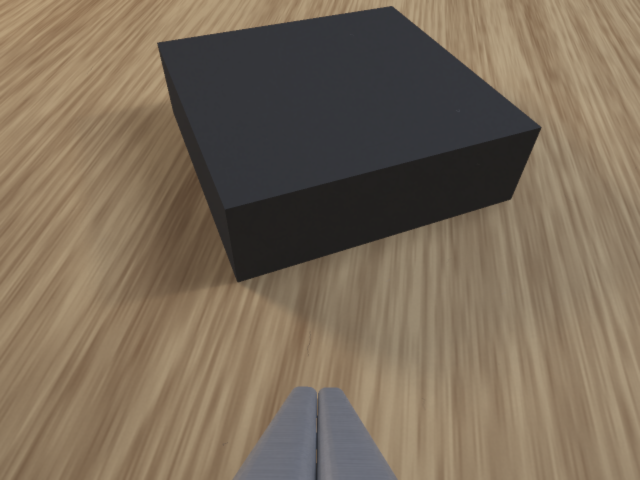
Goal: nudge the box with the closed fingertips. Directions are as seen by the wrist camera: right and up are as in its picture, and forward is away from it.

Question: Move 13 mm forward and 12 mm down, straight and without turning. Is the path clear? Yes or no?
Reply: Yes
